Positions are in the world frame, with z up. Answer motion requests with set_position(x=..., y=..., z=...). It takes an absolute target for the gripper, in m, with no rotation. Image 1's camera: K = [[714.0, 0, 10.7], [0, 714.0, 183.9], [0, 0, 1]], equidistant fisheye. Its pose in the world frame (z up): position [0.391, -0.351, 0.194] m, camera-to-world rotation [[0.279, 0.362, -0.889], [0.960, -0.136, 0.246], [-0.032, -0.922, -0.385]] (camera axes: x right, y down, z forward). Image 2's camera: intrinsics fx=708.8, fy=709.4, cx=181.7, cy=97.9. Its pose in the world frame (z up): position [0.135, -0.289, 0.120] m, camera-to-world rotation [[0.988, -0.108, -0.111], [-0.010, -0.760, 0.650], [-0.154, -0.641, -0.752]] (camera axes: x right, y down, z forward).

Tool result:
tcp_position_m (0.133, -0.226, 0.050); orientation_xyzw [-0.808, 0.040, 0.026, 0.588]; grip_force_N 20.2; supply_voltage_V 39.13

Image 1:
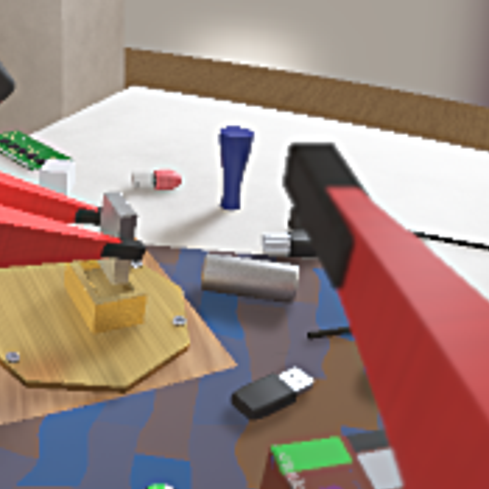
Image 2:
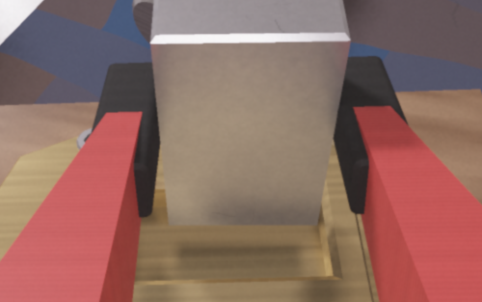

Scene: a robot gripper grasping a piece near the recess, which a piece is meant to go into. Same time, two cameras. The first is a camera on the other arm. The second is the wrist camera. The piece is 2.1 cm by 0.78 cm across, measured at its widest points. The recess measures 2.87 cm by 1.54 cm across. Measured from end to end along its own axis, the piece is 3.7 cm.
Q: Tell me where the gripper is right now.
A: (0.133, -0.226, 0.050)
